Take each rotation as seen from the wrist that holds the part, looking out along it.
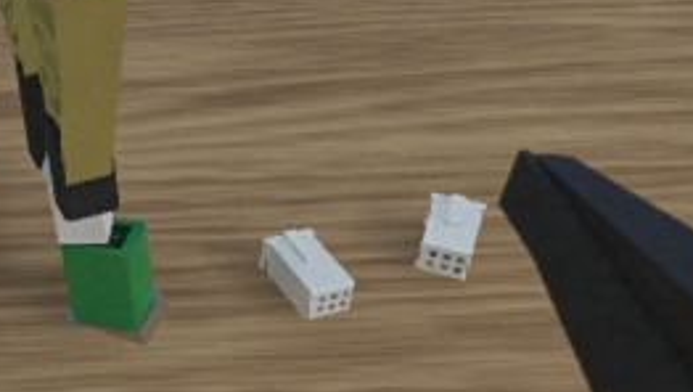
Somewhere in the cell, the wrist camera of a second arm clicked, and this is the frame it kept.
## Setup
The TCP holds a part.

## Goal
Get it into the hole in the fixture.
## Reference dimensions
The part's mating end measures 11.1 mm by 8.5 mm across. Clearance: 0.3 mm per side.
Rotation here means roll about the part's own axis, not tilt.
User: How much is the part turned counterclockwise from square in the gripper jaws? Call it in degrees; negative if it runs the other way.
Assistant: -26.2
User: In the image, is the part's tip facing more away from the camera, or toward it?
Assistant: Away
